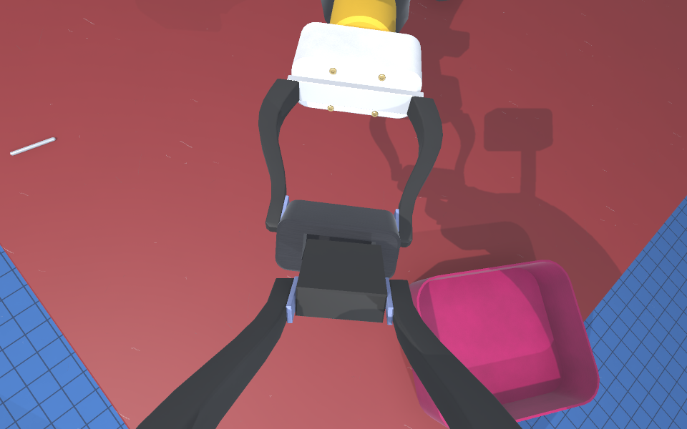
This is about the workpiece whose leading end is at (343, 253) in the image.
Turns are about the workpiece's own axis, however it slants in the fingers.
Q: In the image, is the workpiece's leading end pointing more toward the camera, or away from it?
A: Away
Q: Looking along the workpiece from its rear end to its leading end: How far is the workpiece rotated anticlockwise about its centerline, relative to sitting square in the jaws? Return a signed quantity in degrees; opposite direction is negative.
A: -5
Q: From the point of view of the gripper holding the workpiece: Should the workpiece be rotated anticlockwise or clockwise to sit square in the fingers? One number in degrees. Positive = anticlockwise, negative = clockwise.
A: 5
